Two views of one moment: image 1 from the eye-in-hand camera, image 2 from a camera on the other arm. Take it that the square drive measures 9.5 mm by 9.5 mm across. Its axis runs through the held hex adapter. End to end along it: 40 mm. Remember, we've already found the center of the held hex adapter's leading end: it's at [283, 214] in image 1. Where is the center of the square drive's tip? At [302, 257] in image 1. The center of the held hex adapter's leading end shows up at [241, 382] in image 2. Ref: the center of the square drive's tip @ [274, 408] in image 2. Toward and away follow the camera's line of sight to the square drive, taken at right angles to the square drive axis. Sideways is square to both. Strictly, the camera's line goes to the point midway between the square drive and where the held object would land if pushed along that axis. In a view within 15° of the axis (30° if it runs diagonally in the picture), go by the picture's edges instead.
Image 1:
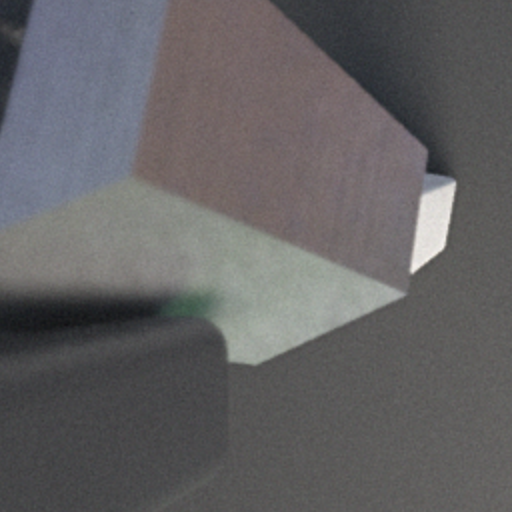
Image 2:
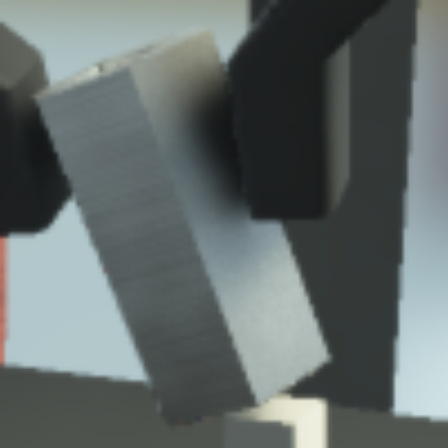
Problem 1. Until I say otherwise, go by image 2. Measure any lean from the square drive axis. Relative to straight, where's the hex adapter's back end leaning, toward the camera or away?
It's leaning toward the camera.
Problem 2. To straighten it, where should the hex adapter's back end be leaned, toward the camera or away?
It should be leaned away from the camera.
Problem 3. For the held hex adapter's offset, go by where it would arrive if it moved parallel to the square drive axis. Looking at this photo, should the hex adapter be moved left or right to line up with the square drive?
It should be moved right.
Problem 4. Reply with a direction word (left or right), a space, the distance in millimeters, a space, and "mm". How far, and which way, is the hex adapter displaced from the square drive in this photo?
left 4 mm
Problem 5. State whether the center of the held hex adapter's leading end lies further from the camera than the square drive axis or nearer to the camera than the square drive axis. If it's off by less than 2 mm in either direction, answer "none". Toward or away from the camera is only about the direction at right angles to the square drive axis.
none
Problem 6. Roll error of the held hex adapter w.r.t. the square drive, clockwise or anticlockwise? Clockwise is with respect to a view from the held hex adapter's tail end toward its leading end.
anticlockwise
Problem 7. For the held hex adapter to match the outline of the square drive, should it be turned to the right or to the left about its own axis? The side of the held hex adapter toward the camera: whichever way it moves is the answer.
left
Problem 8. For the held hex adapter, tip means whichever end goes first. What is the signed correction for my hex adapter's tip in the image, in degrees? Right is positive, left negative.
-18°
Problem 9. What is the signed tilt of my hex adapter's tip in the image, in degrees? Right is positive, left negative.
18°
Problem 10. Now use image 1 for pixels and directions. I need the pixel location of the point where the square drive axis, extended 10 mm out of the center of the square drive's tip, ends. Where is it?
[263, 274]
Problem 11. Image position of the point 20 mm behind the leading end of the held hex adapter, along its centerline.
[148, 148]
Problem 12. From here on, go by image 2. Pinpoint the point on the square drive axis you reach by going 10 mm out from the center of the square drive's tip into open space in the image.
[270, 327]
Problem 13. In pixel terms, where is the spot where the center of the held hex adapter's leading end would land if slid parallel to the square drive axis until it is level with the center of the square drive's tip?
[242, 408]
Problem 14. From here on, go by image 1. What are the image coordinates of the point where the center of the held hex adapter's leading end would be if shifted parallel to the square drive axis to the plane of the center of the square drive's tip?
[295, 210]
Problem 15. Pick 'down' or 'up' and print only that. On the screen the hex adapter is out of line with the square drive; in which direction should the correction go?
down
